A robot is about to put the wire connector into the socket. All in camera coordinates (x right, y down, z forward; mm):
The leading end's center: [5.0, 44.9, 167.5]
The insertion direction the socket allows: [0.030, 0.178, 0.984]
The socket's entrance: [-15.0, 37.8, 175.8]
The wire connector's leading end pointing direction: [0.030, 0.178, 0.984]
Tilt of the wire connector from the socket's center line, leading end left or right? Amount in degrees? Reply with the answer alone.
0°
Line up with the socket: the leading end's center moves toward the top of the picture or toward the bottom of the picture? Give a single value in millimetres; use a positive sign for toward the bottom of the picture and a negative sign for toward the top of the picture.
-9
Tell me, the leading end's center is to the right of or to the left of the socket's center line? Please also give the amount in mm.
20 mm right
